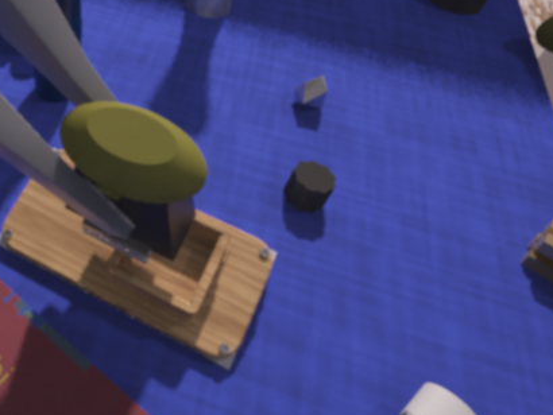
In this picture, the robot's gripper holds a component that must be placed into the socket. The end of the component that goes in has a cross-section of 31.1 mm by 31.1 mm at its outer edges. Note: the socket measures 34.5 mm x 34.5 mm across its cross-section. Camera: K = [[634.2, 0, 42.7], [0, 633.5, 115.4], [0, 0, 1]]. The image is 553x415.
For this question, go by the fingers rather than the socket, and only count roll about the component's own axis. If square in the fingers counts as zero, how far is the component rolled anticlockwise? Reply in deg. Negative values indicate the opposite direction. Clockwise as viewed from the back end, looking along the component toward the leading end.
0
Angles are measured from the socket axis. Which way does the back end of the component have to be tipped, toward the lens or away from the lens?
Toward the lens
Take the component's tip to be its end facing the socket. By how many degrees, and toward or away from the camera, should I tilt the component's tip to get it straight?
2 degrees, away from the camera.
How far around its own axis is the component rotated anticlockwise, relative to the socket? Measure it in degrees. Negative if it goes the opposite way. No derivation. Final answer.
0
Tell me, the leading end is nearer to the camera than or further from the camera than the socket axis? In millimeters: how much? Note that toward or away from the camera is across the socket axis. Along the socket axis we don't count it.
Further, 9 mm
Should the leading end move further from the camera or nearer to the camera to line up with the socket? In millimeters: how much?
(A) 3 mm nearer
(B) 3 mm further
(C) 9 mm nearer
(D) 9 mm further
C
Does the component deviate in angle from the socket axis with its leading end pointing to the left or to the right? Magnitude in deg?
Right, 1°
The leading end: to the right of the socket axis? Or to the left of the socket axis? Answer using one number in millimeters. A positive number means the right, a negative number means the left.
-20
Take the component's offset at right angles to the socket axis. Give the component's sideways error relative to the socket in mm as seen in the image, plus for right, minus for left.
-20 mm
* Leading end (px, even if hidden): (129, 220)
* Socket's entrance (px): (169, 249)
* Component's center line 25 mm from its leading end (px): (129, 198)
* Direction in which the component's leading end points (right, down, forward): [0.11, 0.53, 0.84]
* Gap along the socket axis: 2 mm
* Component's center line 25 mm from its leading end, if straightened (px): (131, 199)
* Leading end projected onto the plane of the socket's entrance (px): (129, 222)
